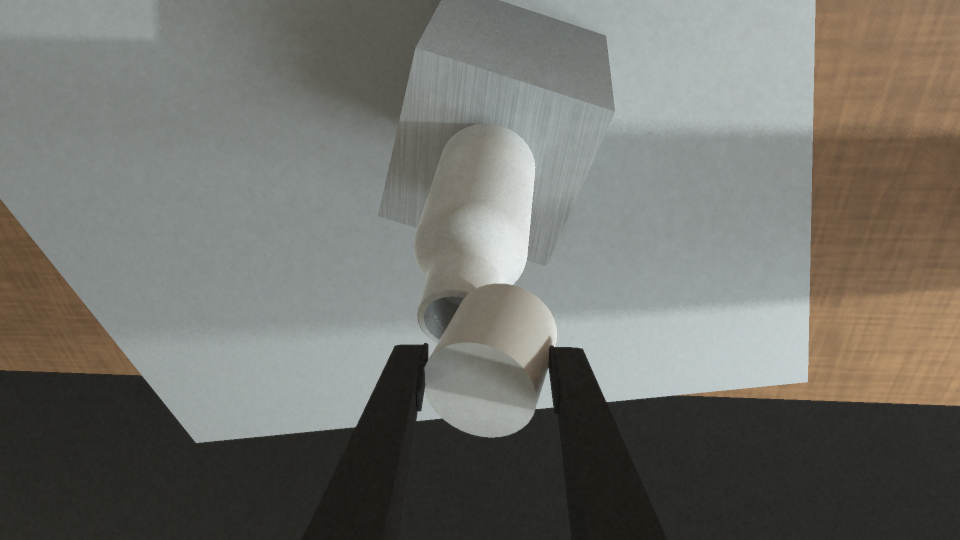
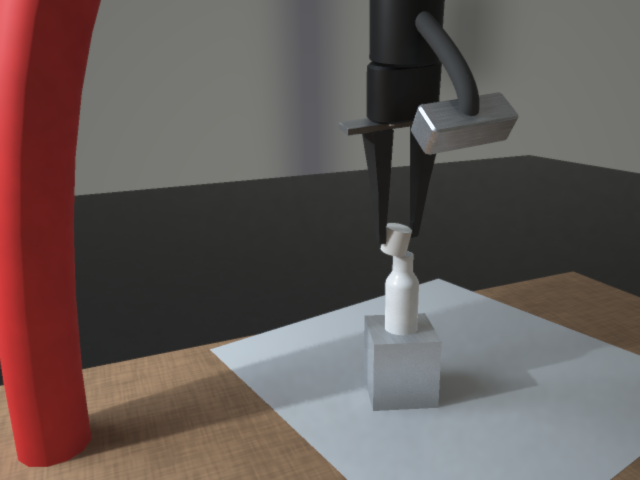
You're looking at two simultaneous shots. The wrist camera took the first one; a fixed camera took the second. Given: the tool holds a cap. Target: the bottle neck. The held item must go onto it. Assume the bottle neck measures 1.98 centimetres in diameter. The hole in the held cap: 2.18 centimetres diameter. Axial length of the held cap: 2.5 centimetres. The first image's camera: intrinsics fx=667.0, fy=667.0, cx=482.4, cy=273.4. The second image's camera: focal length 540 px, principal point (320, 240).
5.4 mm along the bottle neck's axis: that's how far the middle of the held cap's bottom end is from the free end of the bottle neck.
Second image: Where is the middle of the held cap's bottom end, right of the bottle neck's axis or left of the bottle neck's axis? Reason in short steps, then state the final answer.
Leading end at (393, 251), bottle neck at (403, 253)
Gap along the axis ≈ 5.4 mm
Pushed straight on, it lands at (393, 256)
Its miss has a component of 10.1 px left
Scale that way ≈ 1.04 px/mm
Offset = 10.1 / 1.04 = 9.7 mm
Answer: Left
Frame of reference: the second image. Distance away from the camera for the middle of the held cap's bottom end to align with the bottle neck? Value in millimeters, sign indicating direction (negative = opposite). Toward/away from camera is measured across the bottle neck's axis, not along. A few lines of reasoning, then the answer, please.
The second image: leading end at (393, 251), bottle neck at (403, 253)
The first image: leading end at (506, 327), bottle neck at (455, 321)
Let g be the gap along the axis, d the offset away from the second image's camera, and s the offset to the right in the second image
s ≈ -9.7 mm
In the second image it looks 2.0 mm out along the axis: 0.95 g + 0.31 d = 2.0
In the first image it looks -1.0 mm out along the axis: 0.68 g + 0.7 d - 0.22 s = -1.0
Solving: g = 5.2 mm, d = -9.5 mm
Answer: +9.5
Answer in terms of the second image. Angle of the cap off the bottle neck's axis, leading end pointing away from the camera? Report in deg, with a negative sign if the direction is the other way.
+3
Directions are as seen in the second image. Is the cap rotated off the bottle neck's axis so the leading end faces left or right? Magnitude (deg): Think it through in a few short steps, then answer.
Leading end at (393, 251)
20 mm back along its center line: (398, 232)
If it were straight, that would be at (393, 231)
The difference has a component of 4.4 px right
At about 1.06 px/mm, that's 4.4 / 1.06 = 4.2 mm
Its tail end leans asin(4.2 / 20) = 12° that way, so its leading end points left
Answer: 12 degrees left
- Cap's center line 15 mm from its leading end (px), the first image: (490, 364)
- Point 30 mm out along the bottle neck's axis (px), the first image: (436, 413)
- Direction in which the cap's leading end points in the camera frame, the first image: [0.27, -0.48, 0.84]
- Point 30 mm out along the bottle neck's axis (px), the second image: (404, 224)
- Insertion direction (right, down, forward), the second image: [0.02, 0.96, 0.29]
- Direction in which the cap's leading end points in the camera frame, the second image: [-0.18, 0.92, 0.36]
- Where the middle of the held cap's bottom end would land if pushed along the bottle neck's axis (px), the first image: (507, 313)
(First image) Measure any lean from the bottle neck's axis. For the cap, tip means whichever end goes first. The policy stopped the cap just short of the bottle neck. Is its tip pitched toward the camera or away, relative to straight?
Its tip is pitched away from the camera.
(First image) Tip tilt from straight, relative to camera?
7° away from the camera.
